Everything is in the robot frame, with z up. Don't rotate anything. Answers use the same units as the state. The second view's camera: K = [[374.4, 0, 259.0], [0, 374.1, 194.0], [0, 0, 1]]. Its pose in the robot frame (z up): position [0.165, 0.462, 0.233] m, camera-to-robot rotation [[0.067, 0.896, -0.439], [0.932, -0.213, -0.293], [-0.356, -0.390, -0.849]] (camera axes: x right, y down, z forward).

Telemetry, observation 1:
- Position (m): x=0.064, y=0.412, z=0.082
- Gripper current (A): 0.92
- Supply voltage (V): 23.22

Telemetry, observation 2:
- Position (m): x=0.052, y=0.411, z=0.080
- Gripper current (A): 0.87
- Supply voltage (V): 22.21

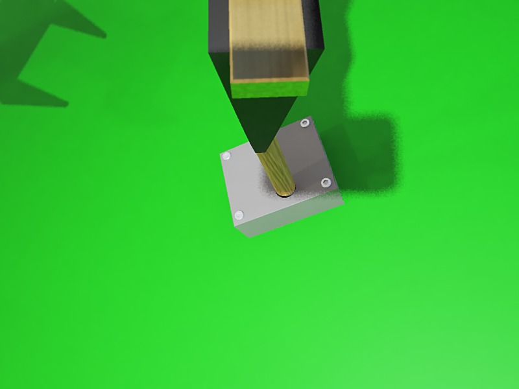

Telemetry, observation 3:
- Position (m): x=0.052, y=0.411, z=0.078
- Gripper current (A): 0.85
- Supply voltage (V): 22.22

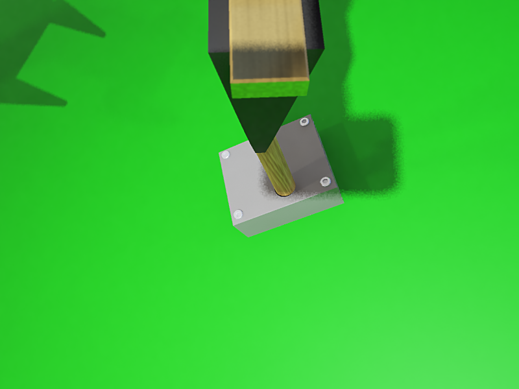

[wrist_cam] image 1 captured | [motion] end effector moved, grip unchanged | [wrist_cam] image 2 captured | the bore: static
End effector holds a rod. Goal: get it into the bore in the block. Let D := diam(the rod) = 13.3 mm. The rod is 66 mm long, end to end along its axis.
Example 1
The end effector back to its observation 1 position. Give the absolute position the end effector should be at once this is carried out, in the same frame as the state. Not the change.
x=0.064, y=0.412, z=0.082
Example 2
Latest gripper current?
0.85 A
